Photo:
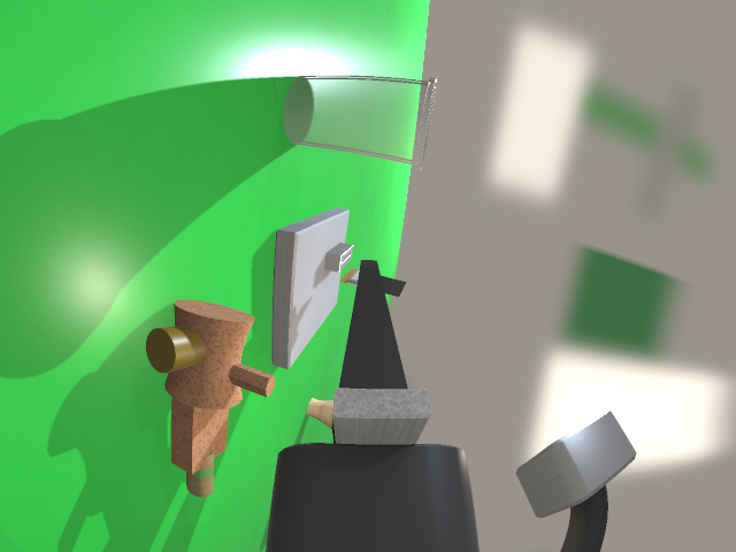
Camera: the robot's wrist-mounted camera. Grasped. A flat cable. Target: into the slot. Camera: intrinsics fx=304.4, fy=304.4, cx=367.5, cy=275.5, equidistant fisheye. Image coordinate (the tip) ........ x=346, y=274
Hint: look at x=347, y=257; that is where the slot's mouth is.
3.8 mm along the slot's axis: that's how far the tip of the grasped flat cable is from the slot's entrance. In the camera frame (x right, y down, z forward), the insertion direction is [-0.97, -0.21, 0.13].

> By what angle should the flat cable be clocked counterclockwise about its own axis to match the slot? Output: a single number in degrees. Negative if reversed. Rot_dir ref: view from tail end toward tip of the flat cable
-5
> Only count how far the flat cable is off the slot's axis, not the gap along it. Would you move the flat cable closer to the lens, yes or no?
No
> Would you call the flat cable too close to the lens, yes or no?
Yes
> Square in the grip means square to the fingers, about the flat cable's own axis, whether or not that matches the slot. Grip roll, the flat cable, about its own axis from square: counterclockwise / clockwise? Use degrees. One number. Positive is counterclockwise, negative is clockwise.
-14
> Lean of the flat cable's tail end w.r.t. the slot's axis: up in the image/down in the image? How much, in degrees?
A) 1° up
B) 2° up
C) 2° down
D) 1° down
C
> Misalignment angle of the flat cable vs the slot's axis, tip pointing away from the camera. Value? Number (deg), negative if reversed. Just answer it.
+5
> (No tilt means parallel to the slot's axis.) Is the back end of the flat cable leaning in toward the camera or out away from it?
toward
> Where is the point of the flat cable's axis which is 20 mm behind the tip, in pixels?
x=383, y=284
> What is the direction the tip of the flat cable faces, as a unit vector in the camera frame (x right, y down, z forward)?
[-0.94, -0.24, 0.22]
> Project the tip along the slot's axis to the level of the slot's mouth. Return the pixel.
x=339, y=272
